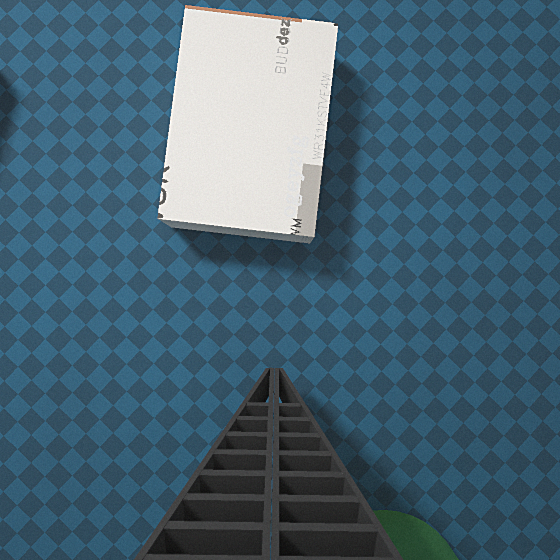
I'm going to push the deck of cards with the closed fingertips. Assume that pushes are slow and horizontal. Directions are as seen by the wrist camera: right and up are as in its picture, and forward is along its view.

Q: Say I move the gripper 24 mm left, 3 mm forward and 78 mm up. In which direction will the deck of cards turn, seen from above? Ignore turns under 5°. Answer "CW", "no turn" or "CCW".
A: CW

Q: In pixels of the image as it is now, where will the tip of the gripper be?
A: [214, 186]

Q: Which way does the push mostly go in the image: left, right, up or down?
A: up
